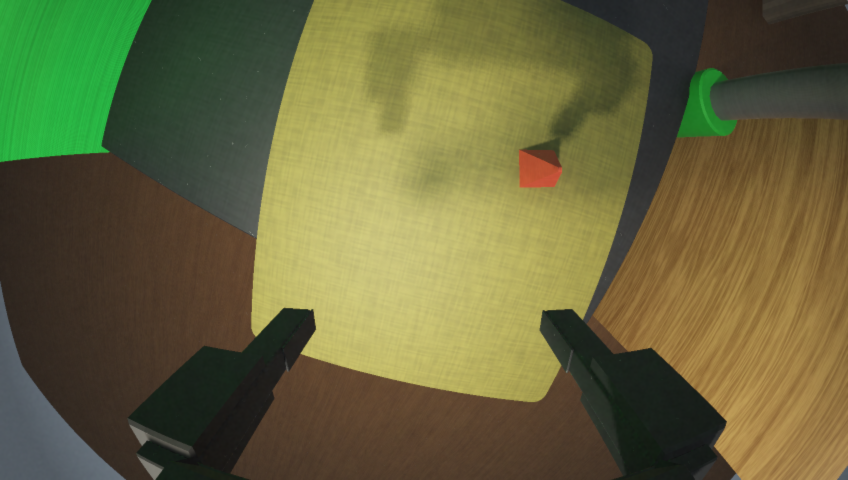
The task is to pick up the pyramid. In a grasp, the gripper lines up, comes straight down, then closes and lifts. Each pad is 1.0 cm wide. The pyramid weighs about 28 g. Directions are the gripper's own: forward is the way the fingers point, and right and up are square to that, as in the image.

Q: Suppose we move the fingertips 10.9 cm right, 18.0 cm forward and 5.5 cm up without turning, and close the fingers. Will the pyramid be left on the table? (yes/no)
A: no

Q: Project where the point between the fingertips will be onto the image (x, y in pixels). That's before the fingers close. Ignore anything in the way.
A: (541, 177)

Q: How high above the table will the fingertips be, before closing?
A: 1.6 cm
